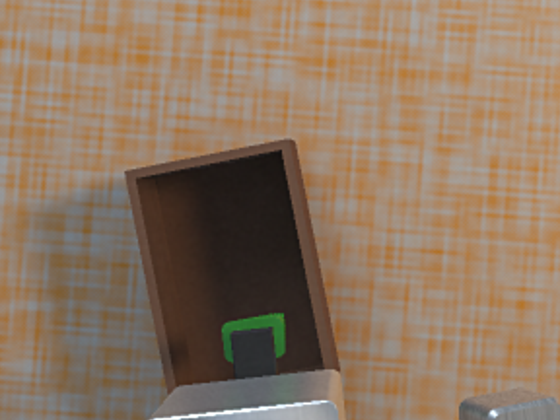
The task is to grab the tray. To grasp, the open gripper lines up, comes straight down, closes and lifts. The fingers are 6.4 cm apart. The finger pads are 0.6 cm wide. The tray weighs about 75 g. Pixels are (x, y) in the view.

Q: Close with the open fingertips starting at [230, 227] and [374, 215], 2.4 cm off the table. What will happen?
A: It's held firmly, and lifts cleanly.
